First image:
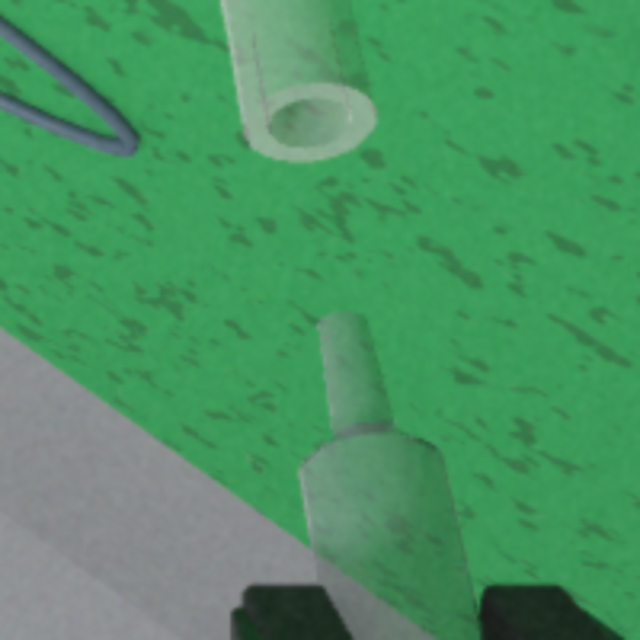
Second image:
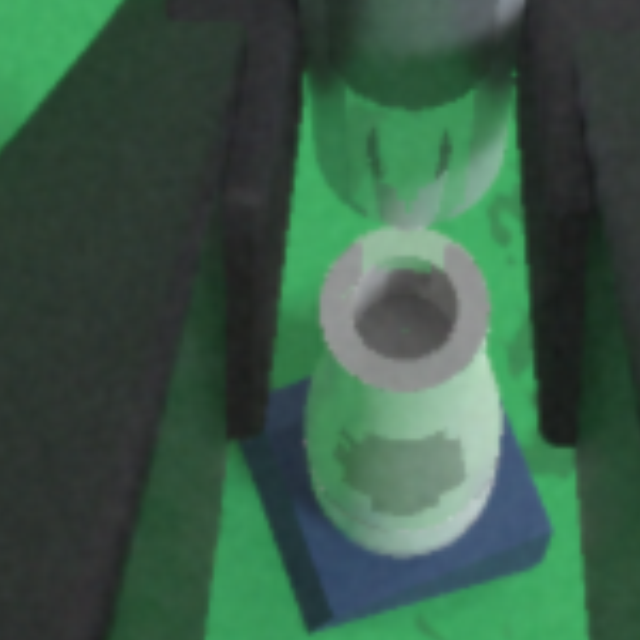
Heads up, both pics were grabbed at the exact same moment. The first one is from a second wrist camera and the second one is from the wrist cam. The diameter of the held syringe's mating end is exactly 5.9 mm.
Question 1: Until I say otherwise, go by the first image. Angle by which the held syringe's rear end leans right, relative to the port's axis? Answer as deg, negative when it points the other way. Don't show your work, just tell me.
0
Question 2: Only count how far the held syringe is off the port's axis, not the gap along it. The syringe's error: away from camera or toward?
Away from the camera.
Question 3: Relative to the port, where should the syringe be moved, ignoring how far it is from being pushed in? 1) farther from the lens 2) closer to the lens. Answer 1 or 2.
2
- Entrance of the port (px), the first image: [309, 123]
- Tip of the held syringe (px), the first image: [343, 323]
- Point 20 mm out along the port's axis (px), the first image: [343, 290]
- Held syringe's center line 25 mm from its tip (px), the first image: [393, 579]
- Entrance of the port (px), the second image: [404, 308]
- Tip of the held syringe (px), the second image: [408, 200]
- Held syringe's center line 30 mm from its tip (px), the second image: [410, 52]
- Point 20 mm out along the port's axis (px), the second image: [406, 236]
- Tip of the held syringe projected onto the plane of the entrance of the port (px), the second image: [406, 284]
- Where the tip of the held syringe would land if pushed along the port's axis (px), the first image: [305, 134]
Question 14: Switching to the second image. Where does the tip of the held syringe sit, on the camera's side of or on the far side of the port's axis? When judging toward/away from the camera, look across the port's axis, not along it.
Far side
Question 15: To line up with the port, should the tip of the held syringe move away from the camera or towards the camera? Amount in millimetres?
Towards, 2.0 mm
